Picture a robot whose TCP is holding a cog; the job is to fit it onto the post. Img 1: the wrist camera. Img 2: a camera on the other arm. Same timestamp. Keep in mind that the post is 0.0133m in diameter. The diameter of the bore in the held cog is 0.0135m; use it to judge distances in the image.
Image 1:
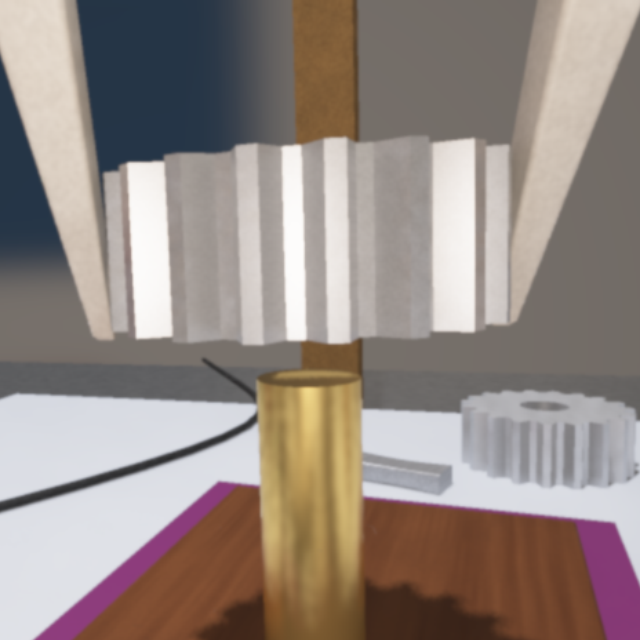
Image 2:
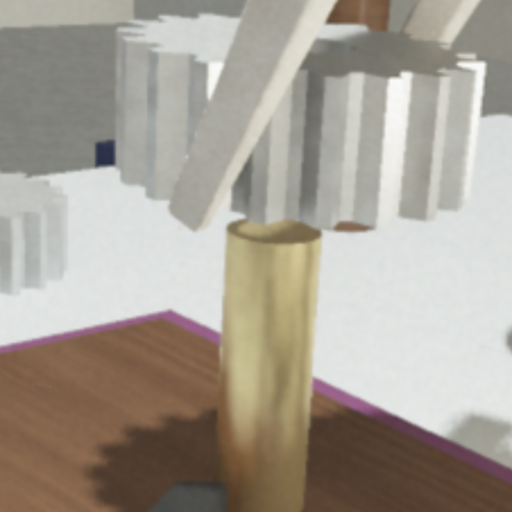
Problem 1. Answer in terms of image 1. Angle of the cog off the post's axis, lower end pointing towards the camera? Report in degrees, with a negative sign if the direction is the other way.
0
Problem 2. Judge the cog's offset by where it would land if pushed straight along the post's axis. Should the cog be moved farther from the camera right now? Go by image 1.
Yes
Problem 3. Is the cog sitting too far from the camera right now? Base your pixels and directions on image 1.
No
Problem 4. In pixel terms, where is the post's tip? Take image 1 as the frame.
(308, 377)
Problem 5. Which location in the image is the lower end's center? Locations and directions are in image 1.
(301, 318)
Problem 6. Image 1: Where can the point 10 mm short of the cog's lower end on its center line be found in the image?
(299, 236)
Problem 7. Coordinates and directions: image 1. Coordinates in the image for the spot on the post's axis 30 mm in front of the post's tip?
(302, 140)
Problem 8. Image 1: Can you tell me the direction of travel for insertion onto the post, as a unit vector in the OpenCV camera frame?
[0.04, 0.99, 0.11]
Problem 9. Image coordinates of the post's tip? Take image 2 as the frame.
(274, 230)
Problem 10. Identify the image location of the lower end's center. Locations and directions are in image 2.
(295, 179)
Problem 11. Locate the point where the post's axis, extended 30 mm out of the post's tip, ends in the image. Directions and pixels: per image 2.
(287, 8)
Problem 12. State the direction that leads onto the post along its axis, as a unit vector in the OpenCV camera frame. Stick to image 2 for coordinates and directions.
[-0.10, 0.92, 0.37]
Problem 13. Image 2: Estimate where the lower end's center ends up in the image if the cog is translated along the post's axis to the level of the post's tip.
(291, 236)
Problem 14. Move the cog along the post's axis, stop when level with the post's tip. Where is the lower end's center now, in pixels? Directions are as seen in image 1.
(303, 382)
